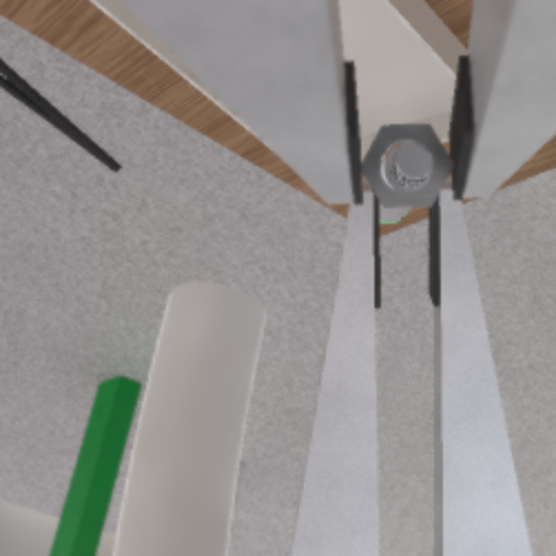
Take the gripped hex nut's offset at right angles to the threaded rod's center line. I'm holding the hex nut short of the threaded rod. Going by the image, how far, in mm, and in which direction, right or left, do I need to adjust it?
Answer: 3 mm, right

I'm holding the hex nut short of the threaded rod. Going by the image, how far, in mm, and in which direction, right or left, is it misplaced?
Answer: 3 mm, left

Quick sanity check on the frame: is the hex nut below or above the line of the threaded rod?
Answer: Below

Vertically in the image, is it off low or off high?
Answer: Low
